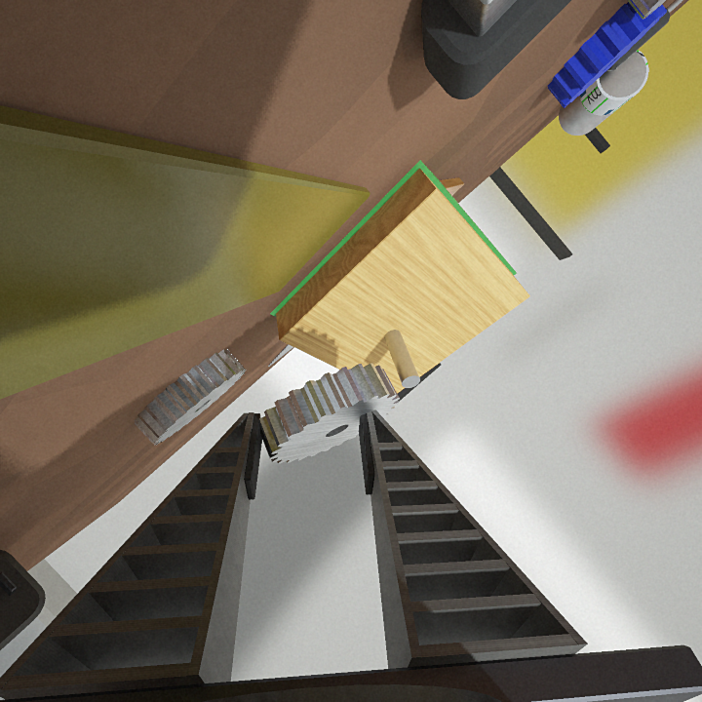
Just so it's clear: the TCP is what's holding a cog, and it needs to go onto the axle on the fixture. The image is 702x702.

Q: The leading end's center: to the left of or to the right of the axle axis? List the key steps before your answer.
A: Leading end at [323, 400], axle at [411, 382]
Gap along the axis ≈ 9.2 mm
Pushed straight on, it lands at [318, 377]
Its miss has a component of 86.7 px left
Scale that way ≈ 3.03 px/mm
Offset = 86.7 / 3.03 = 28.6 mm
Answer: left
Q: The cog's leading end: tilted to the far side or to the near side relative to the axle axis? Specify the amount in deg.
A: 19° to the near side
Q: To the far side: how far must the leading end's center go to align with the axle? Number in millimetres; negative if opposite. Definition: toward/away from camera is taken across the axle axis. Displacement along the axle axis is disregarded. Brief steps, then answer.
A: Leading end at [323, 400], axle at [411, 382]
Gap along the axis ≈ 9.2 mm
Pushed straight on, it lands at [318, 377]
Its miss has a component of 31.1 px to the near side
Scale that way ≈ 1.83 px/mm
Offset = 31.1 / 1.83 = 17.0 mm
Answer: 17.0
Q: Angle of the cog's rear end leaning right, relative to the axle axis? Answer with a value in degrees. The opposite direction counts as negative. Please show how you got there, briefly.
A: Leading end at [323, 400]
10 mm back along its center line: [337, 430]
If it were straight, that would be at [329, 429]
The difference has a component of 6.2 px right
At about 3.49 px/mm, that's 6.2 / 3.49 = 1.8 mm
Its rear end leans asin(1.8 / 10) = 10° that way, so its leading end points left
Answer: 10
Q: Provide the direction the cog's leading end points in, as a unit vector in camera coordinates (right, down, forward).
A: [-0.43, -0.82, 0.38]
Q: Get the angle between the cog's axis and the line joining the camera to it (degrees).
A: 72
